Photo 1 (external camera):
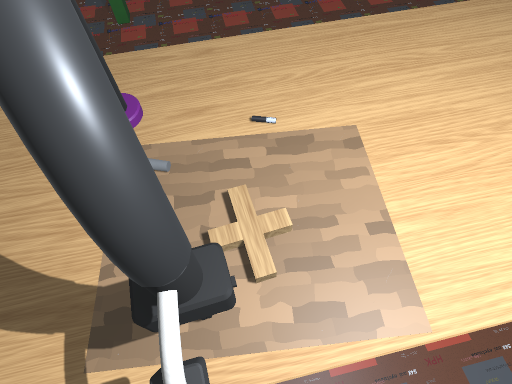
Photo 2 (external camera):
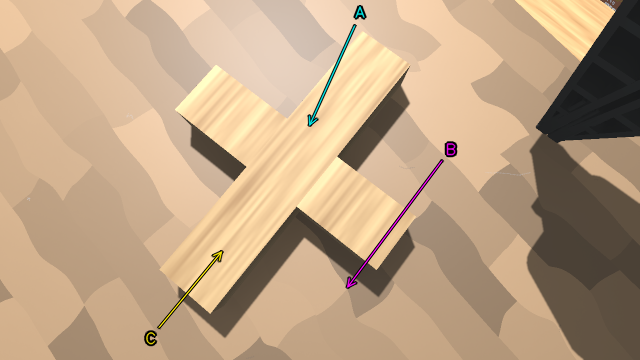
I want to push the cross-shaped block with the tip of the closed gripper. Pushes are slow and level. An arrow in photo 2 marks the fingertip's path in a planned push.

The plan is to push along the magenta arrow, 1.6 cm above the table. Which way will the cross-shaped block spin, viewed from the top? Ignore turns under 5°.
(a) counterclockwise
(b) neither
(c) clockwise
c
